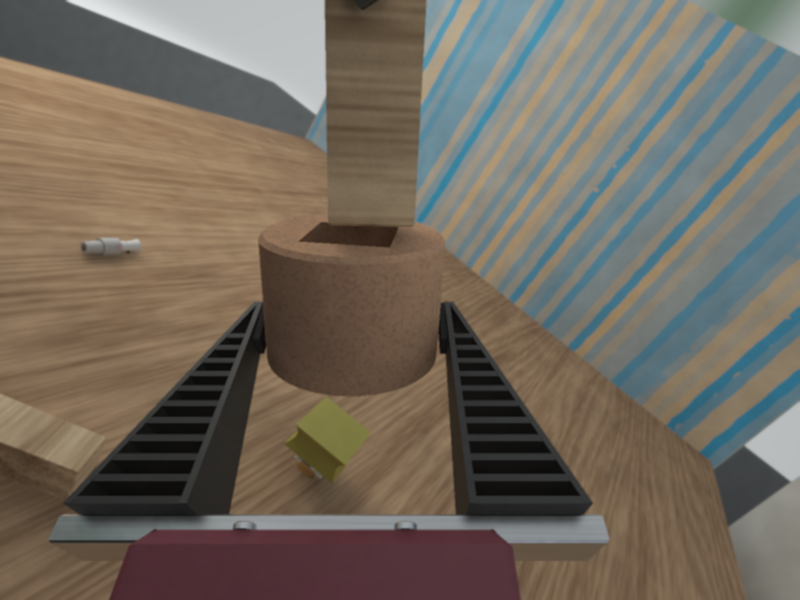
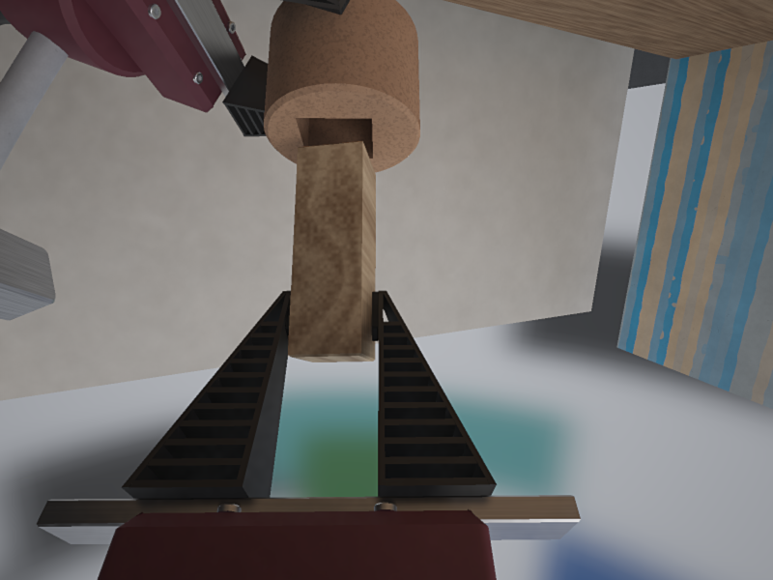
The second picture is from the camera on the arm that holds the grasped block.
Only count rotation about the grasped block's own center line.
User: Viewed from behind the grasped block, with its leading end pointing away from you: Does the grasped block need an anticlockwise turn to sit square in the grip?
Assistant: no
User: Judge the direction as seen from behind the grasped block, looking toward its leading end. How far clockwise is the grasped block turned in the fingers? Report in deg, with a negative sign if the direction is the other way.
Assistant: -10
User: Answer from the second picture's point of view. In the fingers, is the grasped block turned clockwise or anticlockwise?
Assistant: anticlockwise
